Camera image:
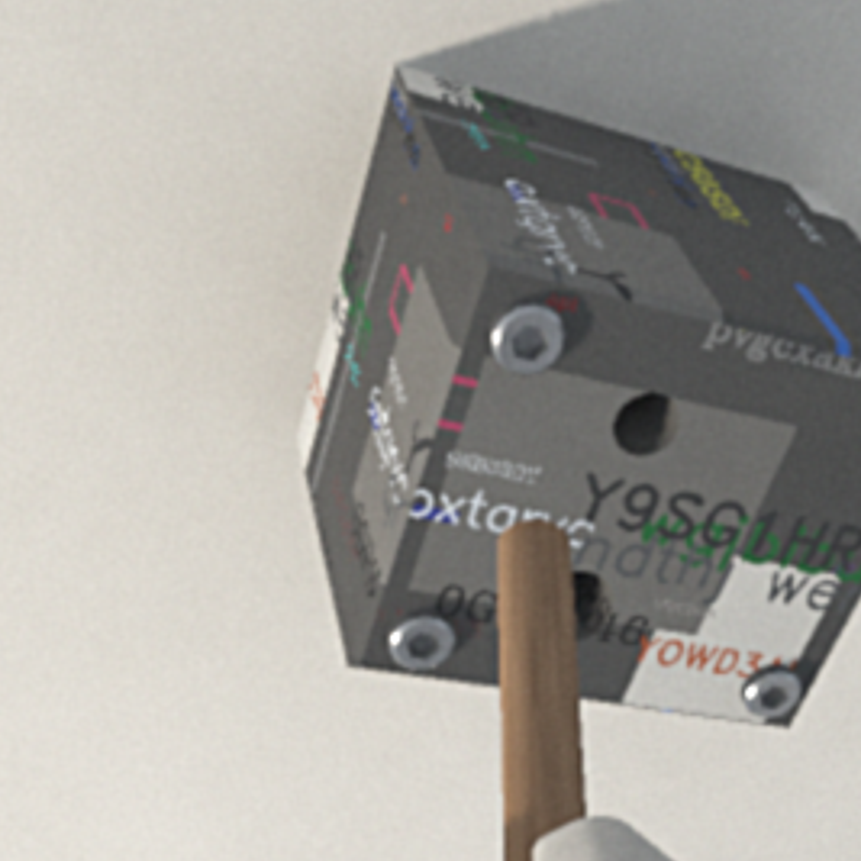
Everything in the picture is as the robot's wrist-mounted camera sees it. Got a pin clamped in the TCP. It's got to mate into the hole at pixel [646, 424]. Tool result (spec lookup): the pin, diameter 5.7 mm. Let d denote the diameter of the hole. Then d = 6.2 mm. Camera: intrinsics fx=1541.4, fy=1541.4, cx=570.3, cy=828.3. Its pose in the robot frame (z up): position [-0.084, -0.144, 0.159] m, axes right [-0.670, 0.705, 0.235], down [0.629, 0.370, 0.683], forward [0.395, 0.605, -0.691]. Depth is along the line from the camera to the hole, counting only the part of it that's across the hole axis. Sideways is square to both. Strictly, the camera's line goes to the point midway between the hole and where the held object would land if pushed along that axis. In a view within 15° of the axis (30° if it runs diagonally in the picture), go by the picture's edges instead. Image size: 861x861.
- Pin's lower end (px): (534, 546)
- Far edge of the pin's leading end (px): (547, 570)
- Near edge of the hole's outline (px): (635, 396)
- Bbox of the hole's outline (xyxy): [612, 392, 680, 455]
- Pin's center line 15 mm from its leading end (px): (539, 691)
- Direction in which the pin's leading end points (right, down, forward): [-0.04, -0.80, 0.60]
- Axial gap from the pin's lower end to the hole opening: 17.8 mm
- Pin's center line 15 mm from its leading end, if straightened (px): (580, 664)
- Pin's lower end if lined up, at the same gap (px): (706, 536)
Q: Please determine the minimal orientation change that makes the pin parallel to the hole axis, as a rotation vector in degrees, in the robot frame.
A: [-2, -14, 0]
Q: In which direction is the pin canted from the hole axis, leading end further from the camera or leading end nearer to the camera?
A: Nearer
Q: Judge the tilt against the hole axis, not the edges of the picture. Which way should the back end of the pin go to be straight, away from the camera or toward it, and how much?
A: Toward the camera, 4 degrees.
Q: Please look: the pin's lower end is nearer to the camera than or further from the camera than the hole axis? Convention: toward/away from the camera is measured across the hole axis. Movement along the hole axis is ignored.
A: Nearer
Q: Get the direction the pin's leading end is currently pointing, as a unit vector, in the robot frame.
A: [-0.24, 0.03, -0.97]
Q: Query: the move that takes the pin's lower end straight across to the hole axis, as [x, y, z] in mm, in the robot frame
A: [-8.7, 11.1, 0.0]
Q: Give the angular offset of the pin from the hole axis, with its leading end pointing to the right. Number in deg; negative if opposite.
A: 14
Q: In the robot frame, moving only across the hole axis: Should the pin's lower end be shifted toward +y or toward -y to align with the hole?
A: +y
